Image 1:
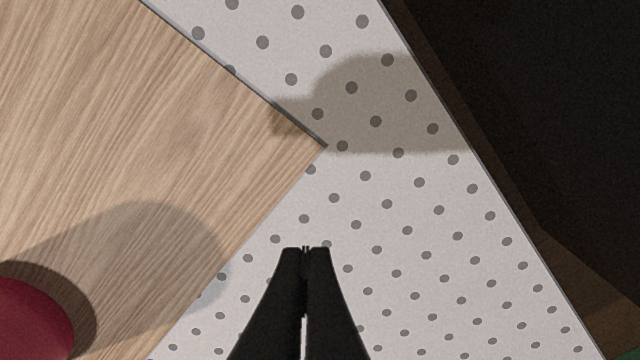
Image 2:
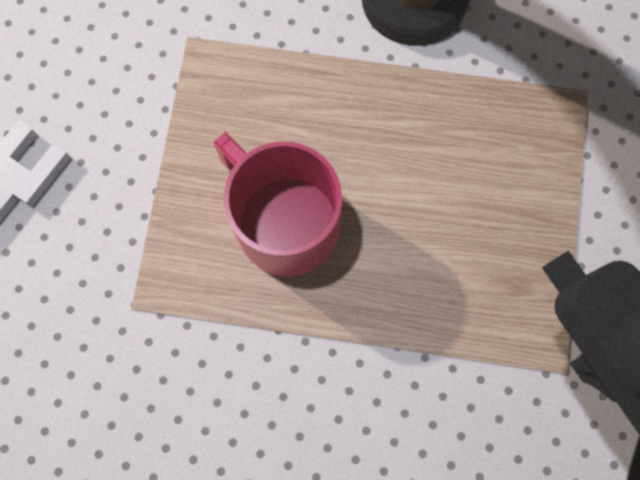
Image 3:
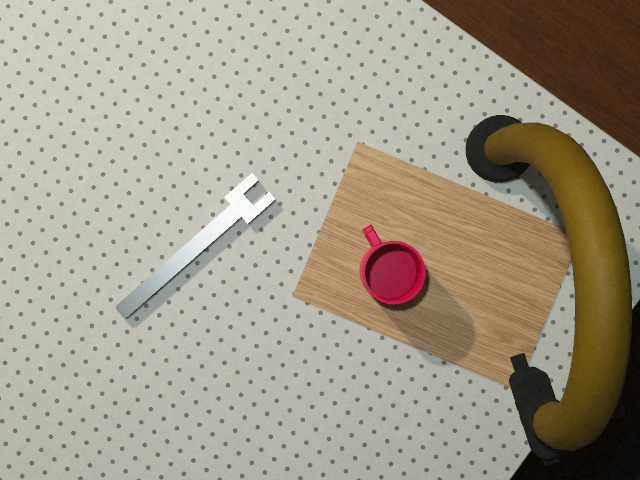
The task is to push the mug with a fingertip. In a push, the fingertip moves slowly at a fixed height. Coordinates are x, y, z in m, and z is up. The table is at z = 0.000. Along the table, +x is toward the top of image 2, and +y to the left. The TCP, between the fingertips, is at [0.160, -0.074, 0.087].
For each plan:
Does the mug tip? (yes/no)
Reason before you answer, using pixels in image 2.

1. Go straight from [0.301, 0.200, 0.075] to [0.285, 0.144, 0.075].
Center of mass: [280, 209]
Path: [167, 162] to [248, 185]
The push is 0.075 m up, and the edge of the base is 0.045 m past the center of mass.
Tipping takes table friction over about 0.6, and most tables have less.
Answer: no
